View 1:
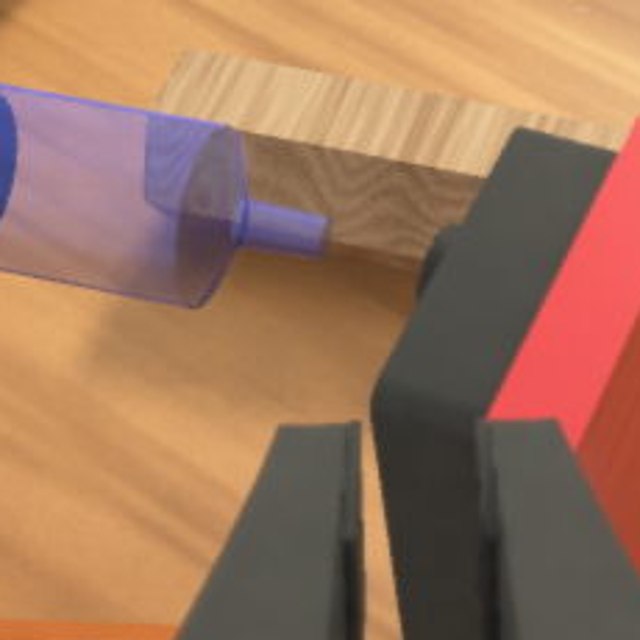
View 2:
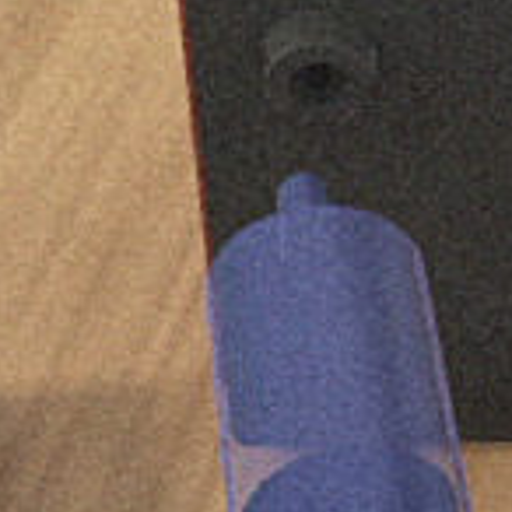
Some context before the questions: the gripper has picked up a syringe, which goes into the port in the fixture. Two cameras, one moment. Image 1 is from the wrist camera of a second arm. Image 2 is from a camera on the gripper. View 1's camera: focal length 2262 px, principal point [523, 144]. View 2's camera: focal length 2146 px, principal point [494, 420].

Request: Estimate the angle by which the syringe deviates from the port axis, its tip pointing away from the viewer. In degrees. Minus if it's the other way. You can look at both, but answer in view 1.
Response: 4.1
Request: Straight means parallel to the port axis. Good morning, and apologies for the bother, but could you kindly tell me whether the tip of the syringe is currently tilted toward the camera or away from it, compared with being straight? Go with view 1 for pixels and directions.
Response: Away
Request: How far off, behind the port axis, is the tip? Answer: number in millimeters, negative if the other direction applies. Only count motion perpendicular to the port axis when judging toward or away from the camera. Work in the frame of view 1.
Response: 2
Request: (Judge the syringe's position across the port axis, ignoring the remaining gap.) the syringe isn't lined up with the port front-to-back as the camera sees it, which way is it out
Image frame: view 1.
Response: back, away from the camera
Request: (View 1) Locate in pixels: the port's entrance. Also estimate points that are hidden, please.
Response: [435, 272]
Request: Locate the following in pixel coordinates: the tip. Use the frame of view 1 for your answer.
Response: [326, 238]
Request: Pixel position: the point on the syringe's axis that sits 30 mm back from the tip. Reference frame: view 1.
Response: [42, 185]
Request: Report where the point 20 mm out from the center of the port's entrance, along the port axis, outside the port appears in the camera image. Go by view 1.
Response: [246, 219]
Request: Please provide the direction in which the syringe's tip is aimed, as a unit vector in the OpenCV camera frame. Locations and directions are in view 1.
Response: [0.96, 0.17, -0.20]
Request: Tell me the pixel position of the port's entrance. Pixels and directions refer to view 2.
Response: [318, 85]
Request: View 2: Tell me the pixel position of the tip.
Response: [301, 190]
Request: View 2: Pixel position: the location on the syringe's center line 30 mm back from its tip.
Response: [339, 449]
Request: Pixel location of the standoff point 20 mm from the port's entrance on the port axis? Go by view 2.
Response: [316, 240]
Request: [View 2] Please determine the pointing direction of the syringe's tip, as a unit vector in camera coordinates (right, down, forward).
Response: [-0.16, -0.75, 0.65]
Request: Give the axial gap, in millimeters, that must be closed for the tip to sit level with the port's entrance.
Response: 12 mm
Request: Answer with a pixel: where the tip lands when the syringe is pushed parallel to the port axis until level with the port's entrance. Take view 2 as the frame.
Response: [303, 98]
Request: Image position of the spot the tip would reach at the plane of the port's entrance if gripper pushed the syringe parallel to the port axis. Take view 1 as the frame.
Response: [442, 271]
